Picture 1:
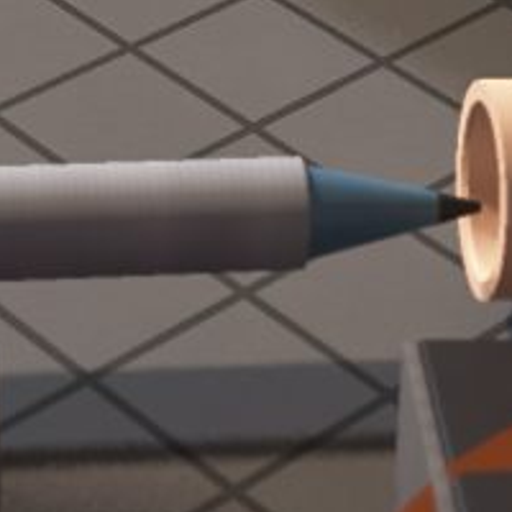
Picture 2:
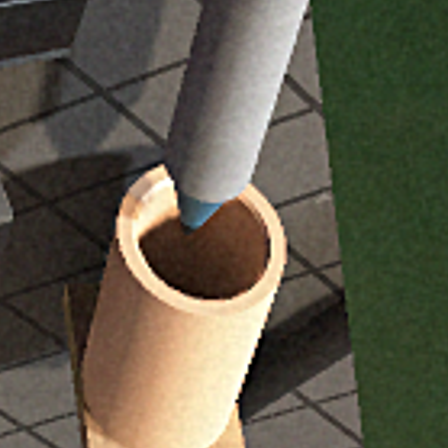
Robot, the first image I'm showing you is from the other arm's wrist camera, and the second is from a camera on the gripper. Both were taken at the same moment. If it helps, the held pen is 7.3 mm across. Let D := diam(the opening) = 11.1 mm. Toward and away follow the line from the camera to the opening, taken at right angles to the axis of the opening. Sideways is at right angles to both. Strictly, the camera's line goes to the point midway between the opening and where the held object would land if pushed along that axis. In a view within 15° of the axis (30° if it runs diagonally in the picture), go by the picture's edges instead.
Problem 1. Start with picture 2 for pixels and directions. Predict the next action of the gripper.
It's lined up and straight, so push it straight in.

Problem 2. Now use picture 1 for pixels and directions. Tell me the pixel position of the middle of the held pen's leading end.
(480, 206)

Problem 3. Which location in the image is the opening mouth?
(479, 191)

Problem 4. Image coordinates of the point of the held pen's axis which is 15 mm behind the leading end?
(253, 215)

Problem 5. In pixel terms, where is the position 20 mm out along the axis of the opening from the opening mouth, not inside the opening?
(176, 201)

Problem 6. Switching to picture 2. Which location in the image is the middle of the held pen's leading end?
(186, 232)

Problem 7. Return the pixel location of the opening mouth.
(201, 236)

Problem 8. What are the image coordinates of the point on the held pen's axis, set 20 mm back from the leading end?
(222, 111)

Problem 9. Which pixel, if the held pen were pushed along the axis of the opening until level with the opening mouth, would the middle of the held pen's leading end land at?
(186, 233)

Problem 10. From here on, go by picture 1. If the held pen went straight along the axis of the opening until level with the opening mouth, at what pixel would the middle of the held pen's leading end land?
(482, 206)

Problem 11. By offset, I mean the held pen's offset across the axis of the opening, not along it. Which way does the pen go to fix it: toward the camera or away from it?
Away from the camera, 0.7 mm.

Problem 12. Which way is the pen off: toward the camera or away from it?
Toward the camera, 0.7 mm.

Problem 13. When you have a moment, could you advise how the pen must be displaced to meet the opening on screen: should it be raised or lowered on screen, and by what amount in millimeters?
Raised, 1.0 mm

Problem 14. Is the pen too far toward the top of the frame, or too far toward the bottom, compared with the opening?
Too far toward the bottom
